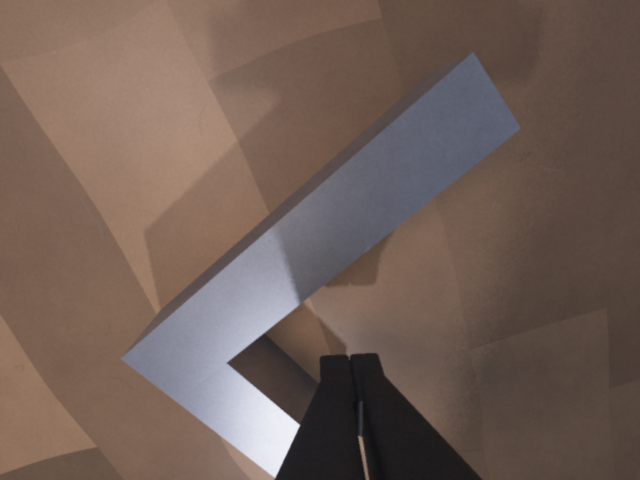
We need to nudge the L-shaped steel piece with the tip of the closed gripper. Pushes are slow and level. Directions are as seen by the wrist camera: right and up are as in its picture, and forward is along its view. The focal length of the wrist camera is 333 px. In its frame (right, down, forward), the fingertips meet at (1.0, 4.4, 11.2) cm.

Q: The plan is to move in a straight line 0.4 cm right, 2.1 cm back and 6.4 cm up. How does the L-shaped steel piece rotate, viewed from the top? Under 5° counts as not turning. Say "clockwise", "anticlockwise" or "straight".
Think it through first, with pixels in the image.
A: The push goes from (349, 370) to (372, 168).
In the image, it goes mostly up.
The center of mass is at (291, 296). Projected to the push's height, it's at (289, 311).
The push's line passes right of the center of mass.
Pushing up, right of the center of mass, turns it counterclockwise.
Answer: anticlockwise

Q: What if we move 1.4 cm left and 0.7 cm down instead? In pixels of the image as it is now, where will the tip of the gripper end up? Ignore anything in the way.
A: (306, 392)
